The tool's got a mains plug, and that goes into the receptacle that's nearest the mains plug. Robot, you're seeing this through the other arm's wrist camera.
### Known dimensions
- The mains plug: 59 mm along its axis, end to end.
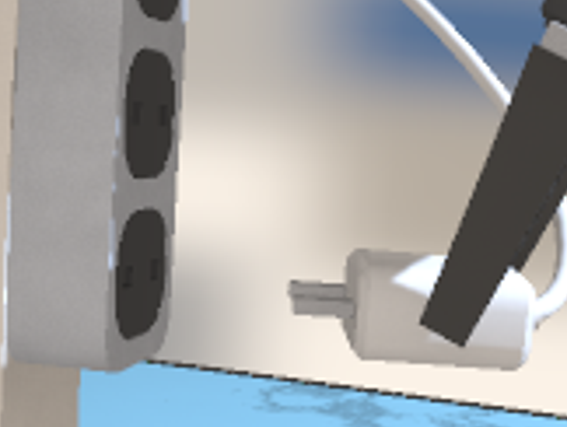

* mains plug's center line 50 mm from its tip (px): (482, 311)
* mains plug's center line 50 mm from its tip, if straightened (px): (486, 316)

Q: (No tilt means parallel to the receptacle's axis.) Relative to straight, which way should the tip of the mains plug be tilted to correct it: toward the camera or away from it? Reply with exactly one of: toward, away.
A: away

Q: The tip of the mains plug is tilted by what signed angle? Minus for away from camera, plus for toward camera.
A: +14.5°
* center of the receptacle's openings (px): (142, 273)

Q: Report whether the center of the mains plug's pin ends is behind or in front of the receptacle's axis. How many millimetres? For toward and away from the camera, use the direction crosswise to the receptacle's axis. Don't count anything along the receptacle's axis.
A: Unclear from this view: somewhere between 4.0 mm in front and 9.0 mm behind. A closer look or another angle would help.
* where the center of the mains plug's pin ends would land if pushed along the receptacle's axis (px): (143, 282)
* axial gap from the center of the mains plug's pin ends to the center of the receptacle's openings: 39.5 mm
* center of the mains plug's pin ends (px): (290, 296)
